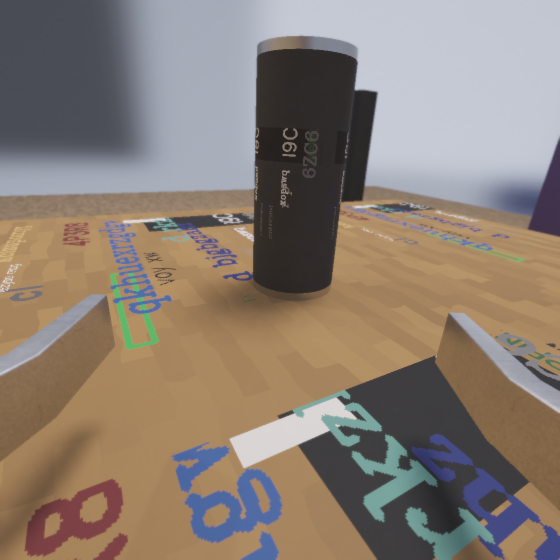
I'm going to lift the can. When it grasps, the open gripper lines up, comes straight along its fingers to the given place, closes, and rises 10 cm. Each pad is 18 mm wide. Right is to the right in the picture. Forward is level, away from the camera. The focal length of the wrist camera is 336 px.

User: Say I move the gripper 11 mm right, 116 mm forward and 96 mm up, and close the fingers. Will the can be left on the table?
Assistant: No.

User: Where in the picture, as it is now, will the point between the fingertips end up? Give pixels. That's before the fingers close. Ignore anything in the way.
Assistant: (308, 52)

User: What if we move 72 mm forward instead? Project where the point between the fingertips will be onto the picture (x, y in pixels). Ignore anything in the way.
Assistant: (277, 255)

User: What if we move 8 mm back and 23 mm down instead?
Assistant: (273, 406)
